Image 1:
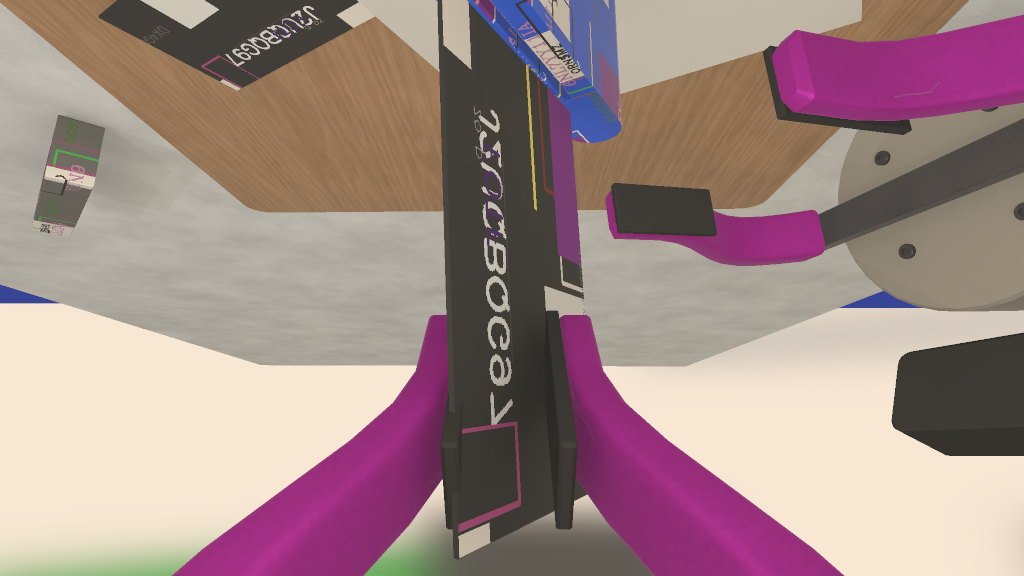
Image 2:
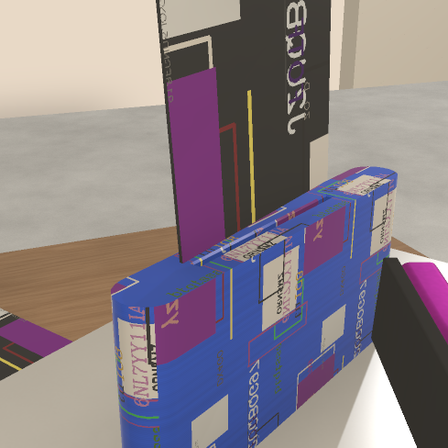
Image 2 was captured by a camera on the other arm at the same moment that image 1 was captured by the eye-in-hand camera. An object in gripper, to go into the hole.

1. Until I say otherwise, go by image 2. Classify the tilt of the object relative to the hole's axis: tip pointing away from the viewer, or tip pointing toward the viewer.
away

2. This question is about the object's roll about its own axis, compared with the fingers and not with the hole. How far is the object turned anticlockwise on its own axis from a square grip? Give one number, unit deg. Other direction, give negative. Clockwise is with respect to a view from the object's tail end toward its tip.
+28

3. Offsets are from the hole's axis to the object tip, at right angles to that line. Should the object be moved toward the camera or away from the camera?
away from the camera

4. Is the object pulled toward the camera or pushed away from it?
pulled

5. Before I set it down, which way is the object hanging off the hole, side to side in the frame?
Left

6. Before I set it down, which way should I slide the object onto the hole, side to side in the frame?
Right

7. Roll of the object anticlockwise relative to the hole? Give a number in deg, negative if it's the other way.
-3

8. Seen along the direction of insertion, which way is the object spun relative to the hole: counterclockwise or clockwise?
It's spun clockwise.

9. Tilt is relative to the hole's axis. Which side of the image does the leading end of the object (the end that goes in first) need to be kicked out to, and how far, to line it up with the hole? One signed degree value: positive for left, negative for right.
3°

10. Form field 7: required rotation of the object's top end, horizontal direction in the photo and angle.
Right, 3°
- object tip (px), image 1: [517, 56]
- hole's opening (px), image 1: [509, 31]
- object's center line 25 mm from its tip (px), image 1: [523, 176]
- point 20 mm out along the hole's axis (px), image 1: [508, 124]
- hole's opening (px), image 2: [270, 225]
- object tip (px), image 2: [261, 217]
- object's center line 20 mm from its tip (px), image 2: [259, 134]
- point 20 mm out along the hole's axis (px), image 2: [273, 143]
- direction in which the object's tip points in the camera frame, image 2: [0.08, 0.89, 0.44]
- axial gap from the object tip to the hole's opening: 3.2 mm
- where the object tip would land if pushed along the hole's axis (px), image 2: [261, 230]
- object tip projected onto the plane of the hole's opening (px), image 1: [517, 42]

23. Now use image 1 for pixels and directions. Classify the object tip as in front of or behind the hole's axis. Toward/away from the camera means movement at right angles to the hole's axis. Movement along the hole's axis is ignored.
behind

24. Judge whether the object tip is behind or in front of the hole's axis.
behind

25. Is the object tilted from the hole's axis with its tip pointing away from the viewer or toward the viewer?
toward

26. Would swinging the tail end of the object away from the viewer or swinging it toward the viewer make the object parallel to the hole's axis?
toward
